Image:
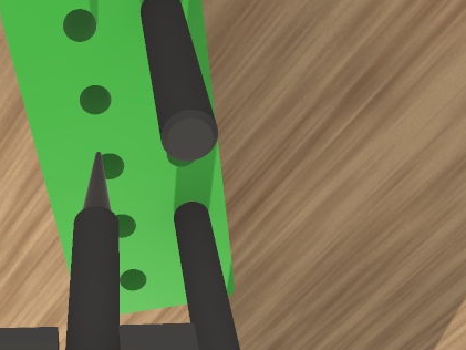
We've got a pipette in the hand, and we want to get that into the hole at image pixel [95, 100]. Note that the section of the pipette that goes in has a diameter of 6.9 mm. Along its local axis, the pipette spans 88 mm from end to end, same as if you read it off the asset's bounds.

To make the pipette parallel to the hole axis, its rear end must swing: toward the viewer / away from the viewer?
Toward
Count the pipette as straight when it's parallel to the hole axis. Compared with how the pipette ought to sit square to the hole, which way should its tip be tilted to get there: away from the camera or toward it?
Away from the camera
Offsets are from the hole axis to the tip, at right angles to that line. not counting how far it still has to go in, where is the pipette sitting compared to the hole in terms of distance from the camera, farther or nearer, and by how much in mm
farther, 7.5 mm
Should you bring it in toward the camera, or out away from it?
In toward the camera
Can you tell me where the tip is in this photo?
[98, 154]
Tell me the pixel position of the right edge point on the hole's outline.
[111, 99]
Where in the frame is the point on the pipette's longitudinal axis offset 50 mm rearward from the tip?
[94, 298]
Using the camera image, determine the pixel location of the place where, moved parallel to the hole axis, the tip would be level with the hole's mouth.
[97, 128]
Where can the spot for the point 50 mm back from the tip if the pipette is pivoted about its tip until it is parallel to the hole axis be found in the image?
[102, 286]
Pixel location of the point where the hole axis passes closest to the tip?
[96, 125]
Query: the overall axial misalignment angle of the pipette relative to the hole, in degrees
4°
